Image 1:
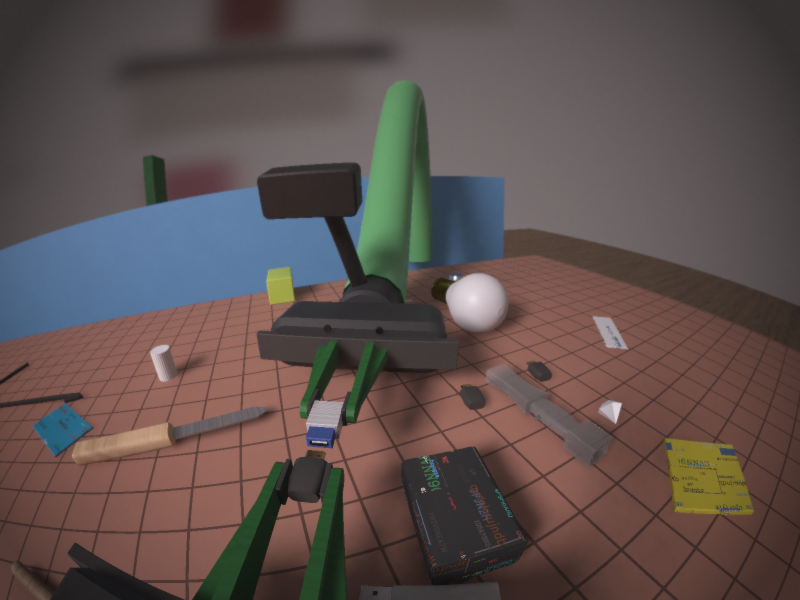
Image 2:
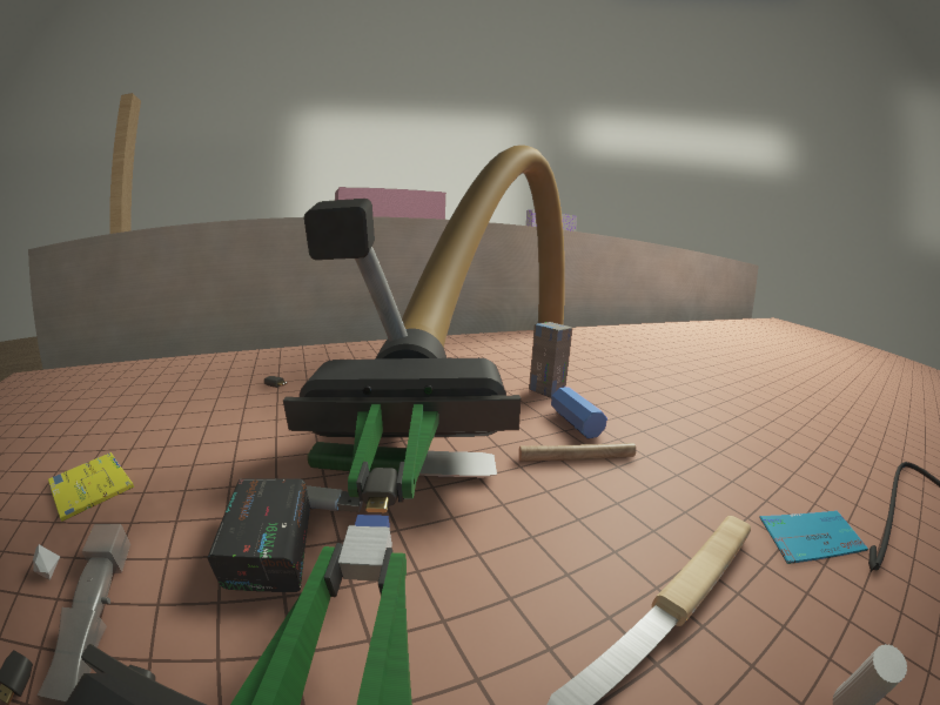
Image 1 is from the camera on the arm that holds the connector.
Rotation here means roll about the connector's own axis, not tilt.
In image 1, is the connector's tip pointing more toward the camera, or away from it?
Away
